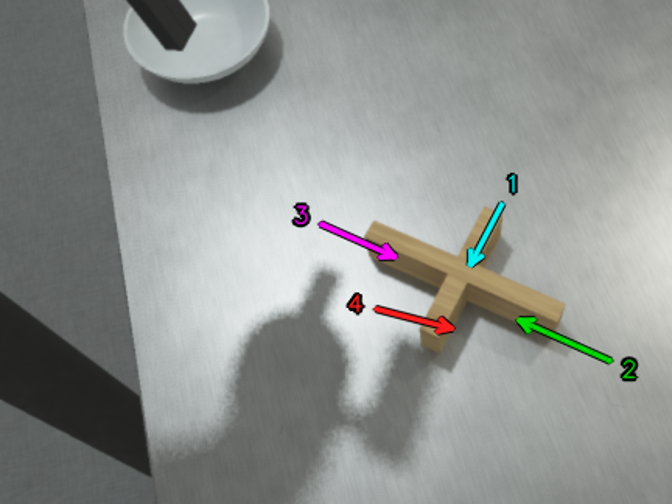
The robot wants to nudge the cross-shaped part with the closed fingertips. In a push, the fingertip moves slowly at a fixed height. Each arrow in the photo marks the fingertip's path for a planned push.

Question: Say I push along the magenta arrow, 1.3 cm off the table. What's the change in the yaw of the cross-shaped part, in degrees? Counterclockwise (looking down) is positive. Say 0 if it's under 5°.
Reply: 0
